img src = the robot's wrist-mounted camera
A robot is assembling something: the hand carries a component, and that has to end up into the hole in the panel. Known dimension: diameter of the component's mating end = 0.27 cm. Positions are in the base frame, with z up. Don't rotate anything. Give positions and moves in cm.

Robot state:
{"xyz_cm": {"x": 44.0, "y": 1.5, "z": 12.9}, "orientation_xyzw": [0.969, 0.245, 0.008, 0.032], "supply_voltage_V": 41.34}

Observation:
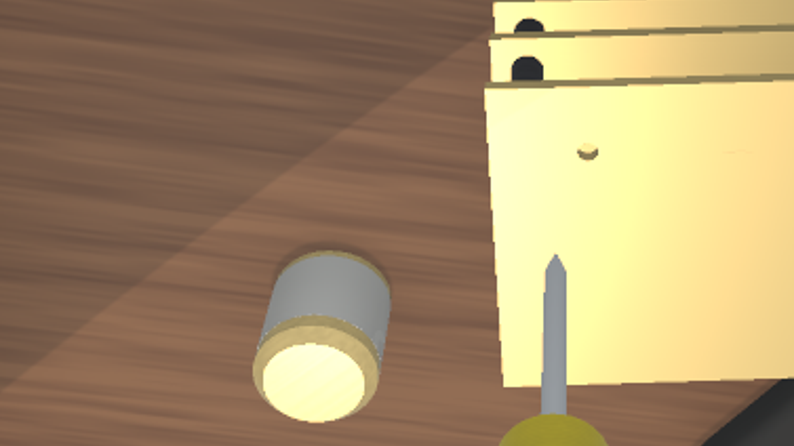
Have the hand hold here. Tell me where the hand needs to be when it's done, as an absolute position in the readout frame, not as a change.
{"x": 44.0, "y": 1.5, "z": 12.9}
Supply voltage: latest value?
41.34 V
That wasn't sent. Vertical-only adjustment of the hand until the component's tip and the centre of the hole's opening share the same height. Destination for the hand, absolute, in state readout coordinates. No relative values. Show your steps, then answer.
Now at {"x": 44.0, "y": 1.5, "z": 12.9}
Move by {"x": 0.0, "y": 0.0, "z": -3.5}
x: 44.0 + 0.0 = 44.0
y: 1.5 + 0.0 = 1.5
z: 12.9 - 3.5 = 9.4
Final answer: {"x": 44.0, "y": 1.5, "z": 9.4}
